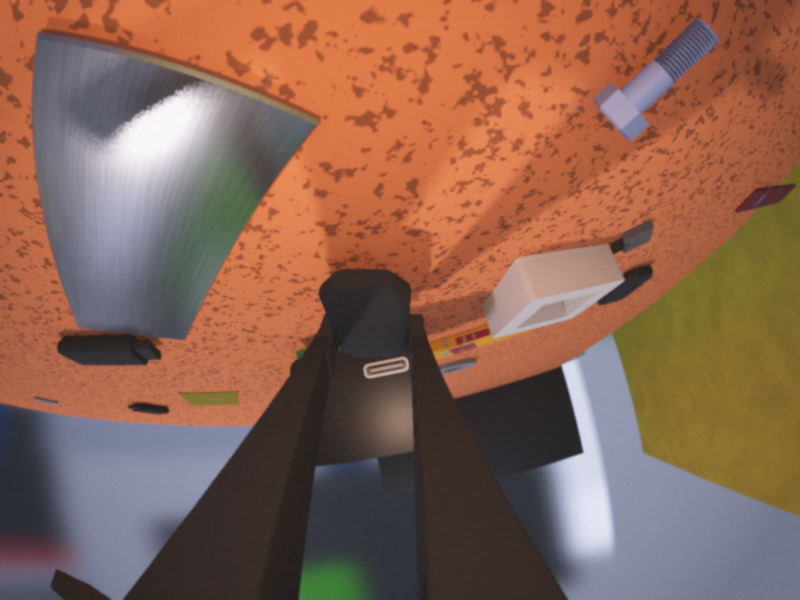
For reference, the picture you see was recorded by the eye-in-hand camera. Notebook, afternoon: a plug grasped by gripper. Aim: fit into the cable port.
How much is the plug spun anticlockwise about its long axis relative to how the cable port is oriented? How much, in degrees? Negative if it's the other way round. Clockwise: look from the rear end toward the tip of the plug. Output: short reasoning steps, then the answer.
Across its tip, its midline runs from x=351, y=351 to x=398, y=352
Matched to the cable port, that would run from x=352, y=356 to x=397, y=347
So it's rolled about 12° clockwise
Answer: -12
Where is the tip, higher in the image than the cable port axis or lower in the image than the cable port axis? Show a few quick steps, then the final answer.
Tip at x=374, y=352, cable port at x=386, y=367
Gap along the axis ≈ 20.6 mm
Pushed straight in, it lands at x=379, y=362
Its miss has a component of 5.4 px toward the top of the picture
Scale that way ≈ 2.26 px/mm
Offset = 5.4 / 2.26 = 2.4 mm
Answer: Higher
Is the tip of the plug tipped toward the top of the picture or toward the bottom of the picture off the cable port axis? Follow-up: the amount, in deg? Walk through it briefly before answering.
Tip at x=374, y=352
30 mm back along its center line: x=368, y=314
If it were straight, that would be at x=365, y=329
The difference has a component of 14.9 px toward the top of the picture
At about 3.34 px/mm, that's 14.9 / 3.34 = 4.5 mm
Its rear end leans asin(4.5 / 30) = 9° that way, so its tip points toward the bottom of the picture
Answer: Down, 9°
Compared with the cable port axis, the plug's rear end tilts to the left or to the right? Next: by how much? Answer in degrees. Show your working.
Tip at x=374, y=352
30 mm back along its center line: x=368, y=314
If it were straight, that would be at x=365, y=329
The difference has a component of 2.0 px to the right
At about 3.48 px/mm, that's 2.0 / 3.48 = 0.6 mm
Its rear end leans asin(0.6 / 30) = 1° that way, so its tip points to the left
Answer: Right, 1°
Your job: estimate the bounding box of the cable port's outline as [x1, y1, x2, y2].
[366, 359, 406, 375]
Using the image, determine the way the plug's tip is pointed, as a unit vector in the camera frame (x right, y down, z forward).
[0.00, 0.51, 0.86]
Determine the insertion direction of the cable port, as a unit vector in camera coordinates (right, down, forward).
[0.02, 0.37, 0.93]
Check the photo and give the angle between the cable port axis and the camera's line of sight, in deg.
10°
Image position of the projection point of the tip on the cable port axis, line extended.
x=383, y=358
